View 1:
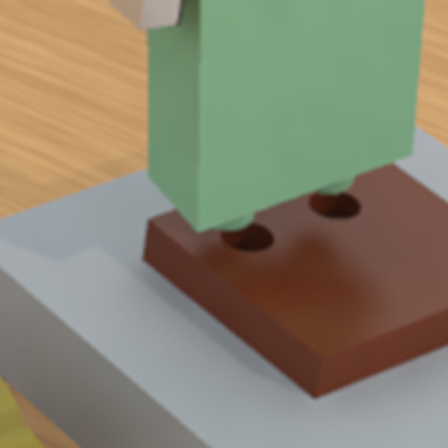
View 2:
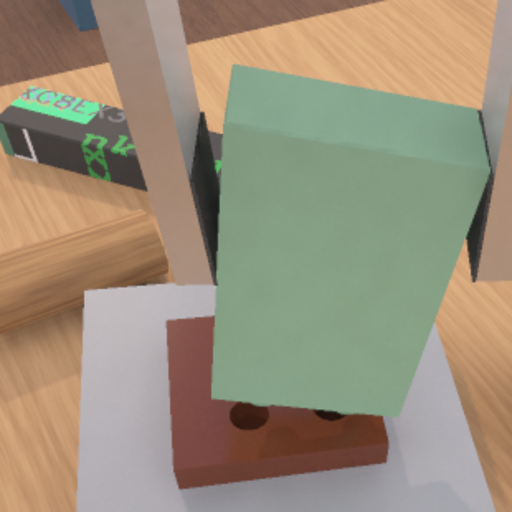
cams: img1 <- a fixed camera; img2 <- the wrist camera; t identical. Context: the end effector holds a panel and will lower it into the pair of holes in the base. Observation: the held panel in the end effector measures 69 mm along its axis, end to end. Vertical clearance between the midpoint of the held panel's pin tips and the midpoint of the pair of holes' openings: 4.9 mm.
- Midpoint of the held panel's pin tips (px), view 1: [278, 198]
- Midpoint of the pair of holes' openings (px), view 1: [291, 220]
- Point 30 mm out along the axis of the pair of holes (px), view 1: [319, 63]
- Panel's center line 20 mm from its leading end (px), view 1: [282, 99]
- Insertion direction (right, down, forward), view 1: [-0.04, 0.73, 0.68]
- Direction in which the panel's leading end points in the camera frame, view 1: [0.08, 0.67, 0.73]
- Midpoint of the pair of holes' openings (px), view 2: [290, 409]
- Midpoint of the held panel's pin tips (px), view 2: [304, 397]
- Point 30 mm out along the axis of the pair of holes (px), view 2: [285, 318]
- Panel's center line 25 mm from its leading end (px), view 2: [319, 319]
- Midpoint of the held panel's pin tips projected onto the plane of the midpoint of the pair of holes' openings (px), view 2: [304, 410]
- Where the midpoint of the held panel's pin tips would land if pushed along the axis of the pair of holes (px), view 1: [274, 223]

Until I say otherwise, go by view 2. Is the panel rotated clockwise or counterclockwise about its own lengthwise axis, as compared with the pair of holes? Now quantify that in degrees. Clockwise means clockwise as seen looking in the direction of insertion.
9° clockwise

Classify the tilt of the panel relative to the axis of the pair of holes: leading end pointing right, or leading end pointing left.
Left

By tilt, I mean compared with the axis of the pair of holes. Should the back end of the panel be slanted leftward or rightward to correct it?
It should be slanted leftward.

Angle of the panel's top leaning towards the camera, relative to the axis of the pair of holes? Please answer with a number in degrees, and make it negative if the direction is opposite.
-1

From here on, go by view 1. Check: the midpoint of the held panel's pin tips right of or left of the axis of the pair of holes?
Left

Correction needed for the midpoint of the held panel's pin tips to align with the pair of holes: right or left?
Right

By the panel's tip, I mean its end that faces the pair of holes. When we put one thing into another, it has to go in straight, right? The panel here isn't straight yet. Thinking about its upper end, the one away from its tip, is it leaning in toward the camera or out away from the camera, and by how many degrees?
In toward the camera, 6 degrees.

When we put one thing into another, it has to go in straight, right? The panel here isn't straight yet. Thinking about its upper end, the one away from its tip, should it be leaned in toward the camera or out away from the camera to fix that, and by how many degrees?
Out away from the camera, 6 degrees.
